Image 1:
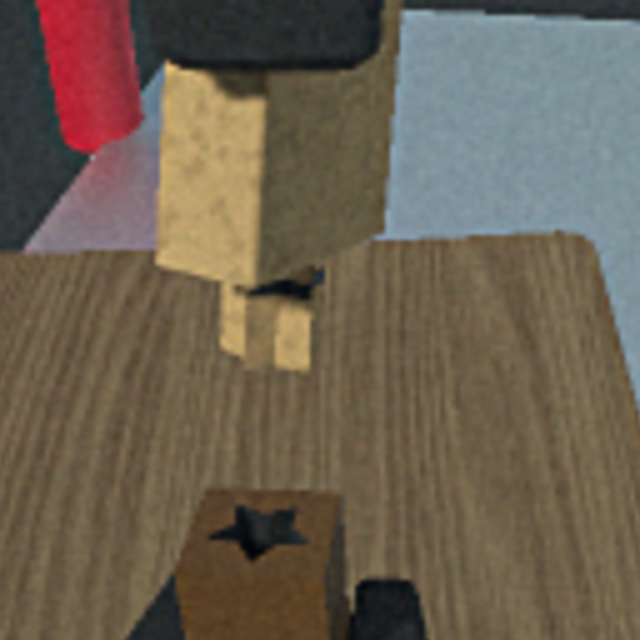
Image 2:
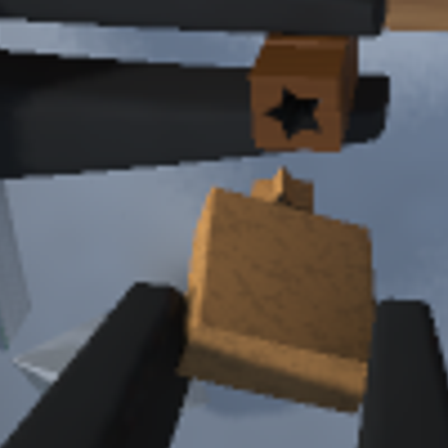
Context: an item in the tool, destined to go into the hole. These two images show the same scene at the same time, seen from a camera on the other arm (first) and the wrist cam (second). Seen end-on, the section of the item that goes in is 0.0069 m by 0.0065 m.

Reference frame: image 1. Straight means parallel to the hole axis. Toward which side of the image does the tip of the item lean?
Left

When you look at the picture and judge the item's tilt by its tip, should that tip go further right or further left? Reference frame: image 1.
The tip should go further right.

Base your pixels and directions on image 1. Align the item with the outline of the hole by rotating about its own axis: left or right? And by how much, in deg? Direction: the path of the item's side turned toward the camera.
21° right

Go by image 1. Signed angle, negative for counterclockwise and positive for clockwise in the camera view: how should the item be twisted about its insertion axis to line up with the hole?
-21°

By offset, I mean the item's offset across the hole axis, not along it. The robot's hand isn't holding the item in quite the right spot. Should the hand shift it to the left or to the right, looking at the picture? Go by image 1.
It should shift it to the left.

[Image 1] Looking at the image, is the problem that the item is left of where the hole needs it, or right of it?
It's right of it.

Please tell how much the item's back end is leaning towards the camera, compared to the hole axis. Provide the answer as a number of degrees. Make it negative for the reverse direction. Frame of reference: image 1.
-6

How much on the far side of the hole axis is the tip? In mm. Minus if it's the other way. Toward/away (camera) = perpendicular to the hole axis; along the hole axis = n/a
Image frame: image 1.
0
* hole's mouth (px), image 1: (260, 530)
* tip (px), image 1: (272, 356)
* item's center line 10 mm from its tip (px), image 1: (279, 212)
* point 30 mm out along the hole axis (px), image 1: (225, 131)
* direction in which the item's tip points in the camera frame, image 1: [-0.09, 0.99, 0.11]
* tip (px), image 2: (283, 188)
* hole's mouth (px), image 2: (295, 114)
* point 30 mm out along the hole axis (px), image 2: (250, 258)
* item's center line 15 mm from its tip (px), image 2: (280, 279)
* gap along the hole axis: 14 mm
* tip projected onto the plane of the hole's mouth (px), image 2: (301, 127)
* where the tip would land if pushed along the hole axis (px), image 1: (287, 526)

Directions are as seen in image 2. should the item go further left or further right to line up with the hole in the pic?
further left
